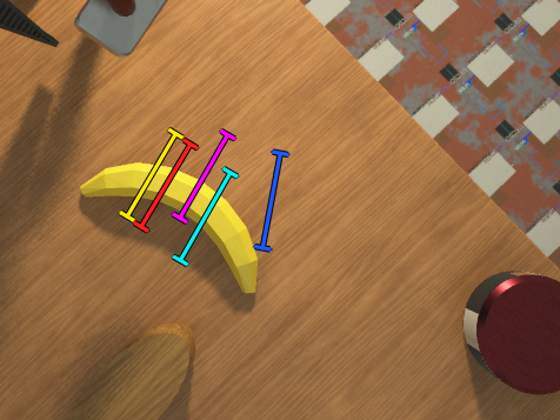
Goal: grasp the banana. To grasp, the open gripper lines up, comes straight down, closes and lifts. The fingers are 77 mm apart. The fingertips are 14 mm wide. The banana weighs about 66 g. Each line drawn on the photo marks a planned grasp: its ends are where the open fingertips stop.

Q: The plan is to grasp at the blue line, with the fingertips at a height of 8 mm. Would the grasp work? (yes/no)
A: no
